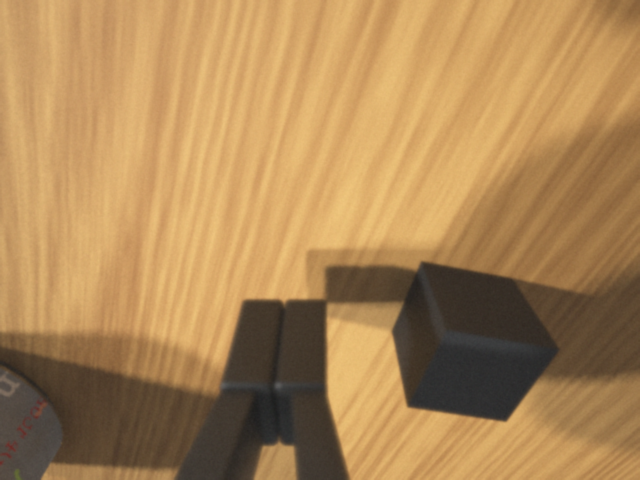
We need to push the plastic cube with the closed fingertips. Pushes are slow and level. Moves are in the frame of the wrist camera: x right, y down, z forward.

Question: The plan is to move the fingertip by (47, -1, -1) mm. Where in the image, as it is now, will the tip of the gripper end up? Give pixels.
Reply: (473, 324)

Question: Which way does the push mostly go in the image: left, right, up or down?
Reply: right

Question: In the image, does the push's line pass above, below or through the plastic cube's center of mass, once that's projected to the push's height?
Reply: Above it

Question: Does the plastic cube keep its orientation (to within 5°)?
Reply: No.
